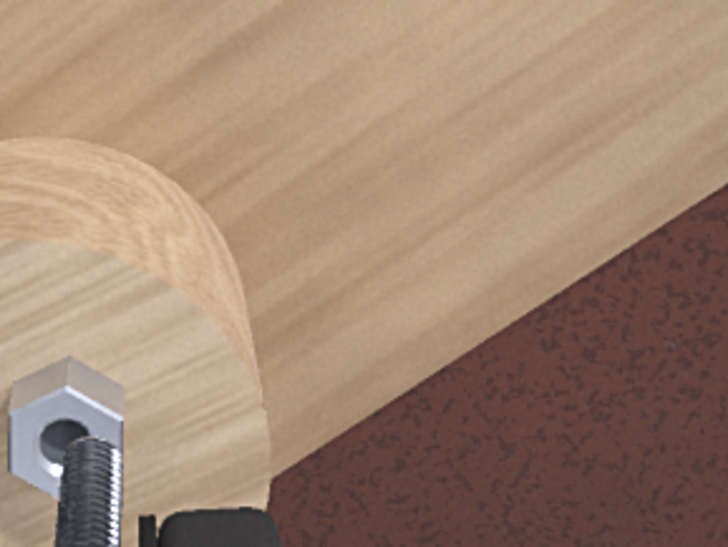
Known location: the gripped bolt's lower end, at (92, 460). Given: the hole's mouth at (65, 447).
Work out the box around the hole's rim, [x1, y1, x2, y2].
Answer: [38, 423, 92, 470]

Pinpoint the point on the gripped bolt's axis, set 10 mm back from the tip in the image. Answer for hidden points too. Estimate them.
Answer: (88, 536)

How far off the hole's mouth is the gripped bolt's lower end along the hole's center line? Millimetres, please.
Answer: 26 mm

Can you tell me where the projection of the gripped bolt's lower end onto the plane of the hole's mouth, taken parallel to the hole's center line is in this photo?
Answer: (99, 322)

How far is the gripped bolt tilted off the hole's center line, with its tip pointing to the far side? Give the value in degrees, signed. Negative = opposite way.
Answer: -3

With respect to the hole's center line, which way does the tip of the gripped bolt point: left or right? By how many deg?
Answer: 0 deg

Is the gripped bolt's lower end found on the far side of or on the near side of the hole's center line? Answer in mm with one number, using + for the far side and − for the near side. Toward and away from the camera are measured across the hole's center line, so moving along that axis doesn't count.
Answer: -17

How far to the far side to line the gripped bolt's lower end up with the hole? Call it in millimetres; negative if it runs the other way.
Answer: 17

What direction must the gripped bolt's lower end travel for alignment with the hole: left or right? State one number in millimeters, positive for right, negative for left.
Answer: -3
